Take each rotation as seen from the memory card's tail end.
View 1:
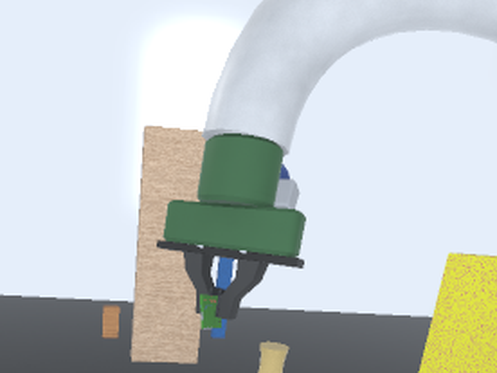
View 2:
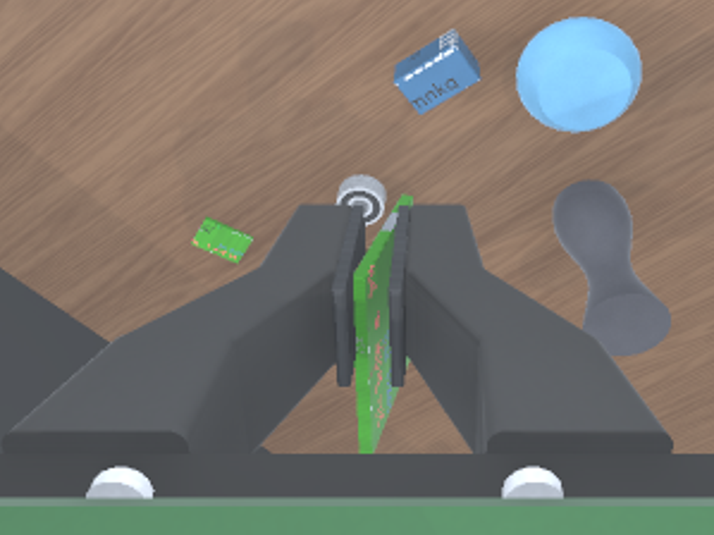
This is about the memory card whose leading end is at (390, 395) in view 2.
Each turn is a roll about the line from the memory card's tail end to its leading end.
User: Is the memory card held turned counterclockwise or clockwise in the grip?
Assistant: Clockwise
